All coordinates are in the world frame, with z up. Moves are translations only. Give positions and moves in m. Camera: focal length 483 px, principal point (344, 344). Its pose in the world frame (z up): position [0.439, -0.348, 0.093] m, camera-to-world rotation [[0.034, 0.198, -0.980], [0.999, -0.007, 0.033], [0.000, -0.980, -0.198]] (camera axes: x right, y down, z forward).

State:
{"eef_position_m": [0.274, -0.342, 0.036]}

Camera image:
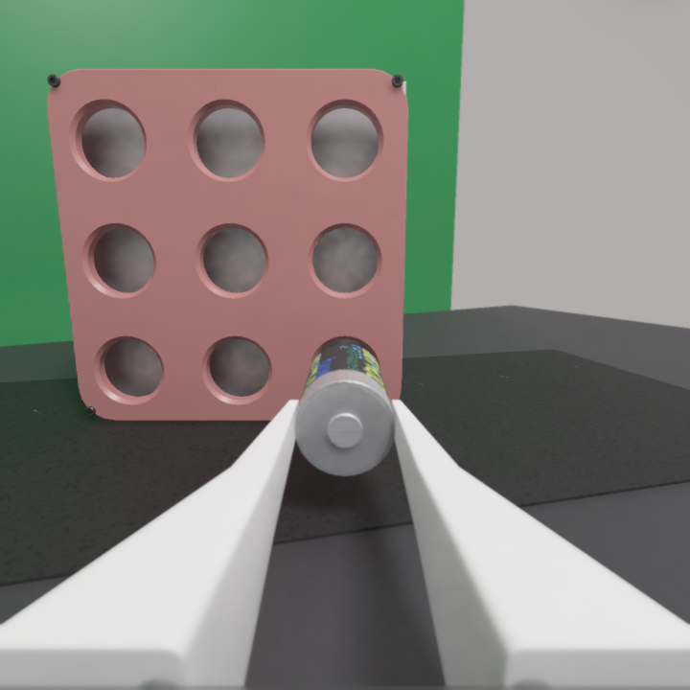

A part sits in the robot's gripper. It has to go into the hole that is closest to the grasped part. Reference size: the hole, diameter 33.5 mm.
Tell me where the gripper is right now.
[0.274, -0.342, 0.036]
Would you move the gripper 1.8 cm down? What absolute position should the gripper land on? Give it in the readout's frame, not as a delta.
[0.274, -0.342, 0.018]
